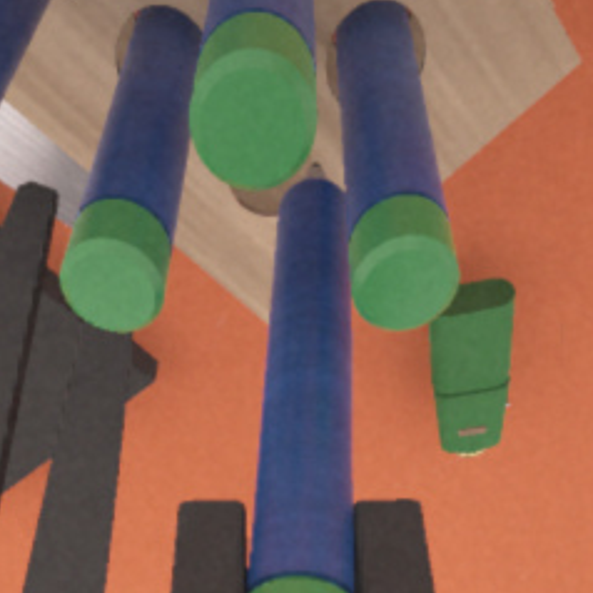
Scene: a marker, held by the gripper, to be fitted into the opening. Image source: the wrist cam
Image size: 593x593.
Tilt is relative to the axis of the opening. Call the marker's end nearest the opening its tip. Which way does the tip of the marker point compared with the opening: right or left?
Right
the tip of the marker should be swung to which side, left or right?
left
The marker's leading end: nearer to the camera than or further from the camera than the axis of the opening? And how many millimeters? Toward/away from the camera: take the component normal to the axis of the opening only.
Nearer, 1.8 mm
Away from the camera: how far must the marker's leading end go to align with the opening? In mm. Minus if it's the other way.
1.8
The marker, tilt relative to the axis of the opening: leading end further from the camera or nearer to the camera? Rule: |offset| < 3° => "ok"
ok
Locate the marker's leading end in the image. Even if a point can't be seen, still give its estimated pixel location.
[316, 165]
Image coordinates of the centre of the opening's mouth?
[269, 173]
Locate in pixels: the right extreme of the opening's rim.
[313, 172]
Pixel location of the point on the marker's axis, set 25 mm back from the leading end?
[312, 253]
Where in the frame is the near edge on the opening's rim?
[269, 125]
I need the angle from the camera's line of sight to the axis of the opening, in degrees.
26.8°
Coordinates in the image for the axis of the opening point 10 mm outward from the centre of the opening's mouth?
[268, 204]
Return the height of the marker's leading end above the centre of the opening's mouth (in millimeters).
1.2 mm
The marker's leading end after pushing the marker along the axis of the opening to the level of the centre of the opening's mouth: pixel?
[315, 161]
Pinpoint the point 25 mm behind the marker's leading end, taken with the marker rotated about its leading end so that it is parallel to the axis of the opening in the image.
[318, 249]
